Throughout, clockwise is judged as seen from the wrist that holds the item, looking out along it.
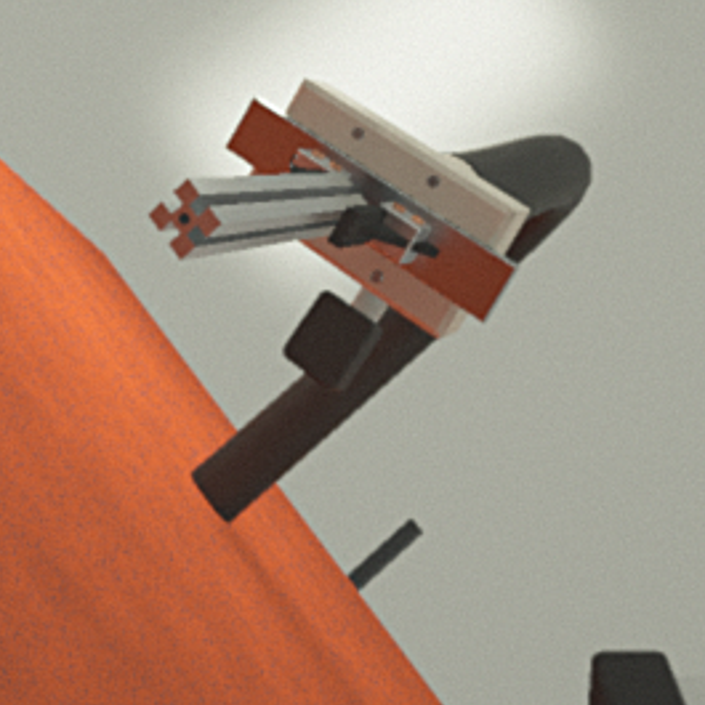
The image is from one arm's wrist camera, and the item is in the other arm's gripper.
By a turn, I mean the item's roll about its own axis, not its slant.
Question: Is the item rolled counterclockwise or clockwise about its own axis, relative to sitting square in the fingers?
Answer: Counterclockwise
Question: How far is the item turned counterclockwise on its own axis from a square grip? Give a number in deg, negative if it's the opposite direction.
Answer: +19
